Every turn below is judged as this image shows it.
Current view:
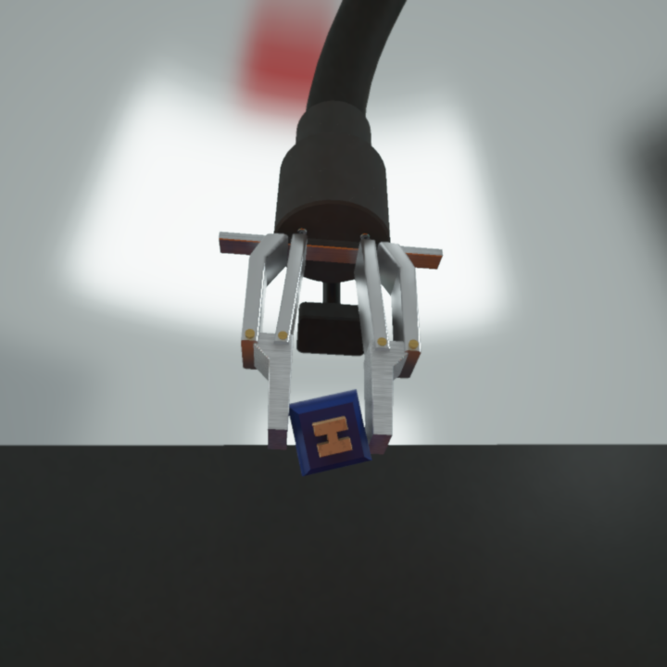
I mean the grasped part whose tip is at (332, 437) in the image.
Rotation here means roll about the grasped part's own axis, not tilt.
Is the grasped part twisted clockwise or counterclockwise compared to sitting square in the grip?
counterclockwise
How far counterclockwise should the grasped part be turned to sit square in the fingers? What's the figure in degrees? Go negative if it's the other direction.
-16
